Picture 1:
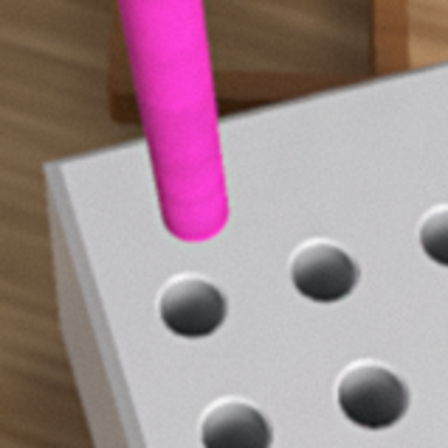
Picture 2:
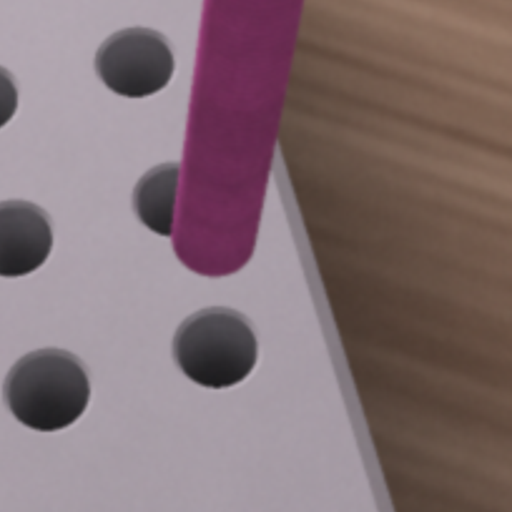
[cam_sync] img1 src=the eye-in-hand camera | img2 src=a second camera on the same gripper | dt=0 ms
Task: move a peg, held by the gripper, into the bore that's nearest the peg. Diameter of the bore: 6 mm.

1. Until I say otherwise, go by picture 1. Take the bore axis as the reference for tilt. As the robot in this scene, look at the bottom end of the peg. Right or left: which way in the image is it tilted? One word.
right
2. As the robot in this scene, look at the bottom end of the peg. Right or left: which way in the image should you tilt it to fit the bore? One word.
left
